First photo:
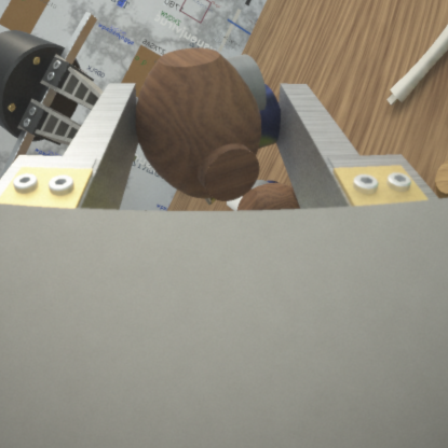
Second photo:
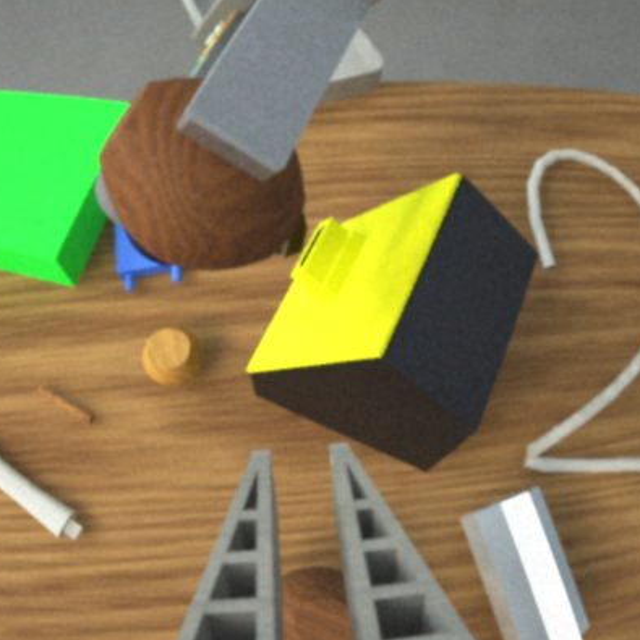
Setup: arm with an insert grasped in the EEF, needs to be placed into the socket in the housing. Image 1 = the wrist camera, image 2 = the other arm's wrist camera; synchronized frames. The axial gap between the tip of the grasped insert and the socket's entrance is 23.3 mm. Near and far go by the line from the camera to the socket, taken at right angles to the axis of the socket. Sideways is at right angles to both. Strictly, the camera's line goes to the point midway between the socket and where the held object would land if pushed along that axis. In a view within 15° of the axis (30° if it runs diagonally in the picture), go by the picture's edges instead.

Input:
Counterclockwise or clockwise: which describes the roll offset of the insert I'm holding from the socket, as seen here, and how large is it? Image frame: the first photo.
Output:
Counterclockwise, 16°.
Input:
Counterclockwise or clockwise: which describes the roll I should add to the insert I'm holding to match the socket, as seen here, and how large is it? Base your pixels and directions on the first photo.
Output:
Clockwise, 16°.
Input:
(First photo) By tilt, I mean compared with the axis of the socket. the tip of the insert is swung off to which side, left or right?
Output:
right
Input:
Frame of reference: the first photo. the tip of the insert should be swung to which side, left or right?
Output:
left
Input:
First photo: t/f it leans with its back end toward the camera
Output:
false
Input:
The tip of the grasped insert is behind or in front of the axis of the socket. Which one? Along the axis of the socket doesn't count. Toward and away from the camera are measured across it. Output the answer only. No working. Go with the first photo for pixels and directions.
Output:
behind
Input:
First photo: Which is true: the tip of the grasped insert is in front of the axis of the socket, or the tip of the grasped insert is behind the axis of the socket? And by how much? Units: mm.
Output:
7.6 mm behind
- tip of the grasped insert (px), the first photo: (206,198)
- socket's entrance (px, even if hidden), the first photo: (354,281)
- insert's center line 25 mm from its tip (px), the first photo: (199,143)
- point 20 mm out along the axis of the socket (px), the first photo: (368,249)
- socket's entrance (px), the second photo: (311,246)
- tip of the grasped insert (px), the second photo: (303,240)
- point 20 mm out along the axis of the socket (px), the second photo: (271,215)
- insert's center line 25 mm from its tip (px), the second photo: (230,189)
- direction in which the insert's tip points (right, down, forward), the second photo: [0.73, 0.42, 0.54]
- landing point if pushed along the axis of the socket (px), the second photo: (365,289)
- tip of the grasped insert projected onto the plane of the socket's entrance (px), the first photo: (205,238)
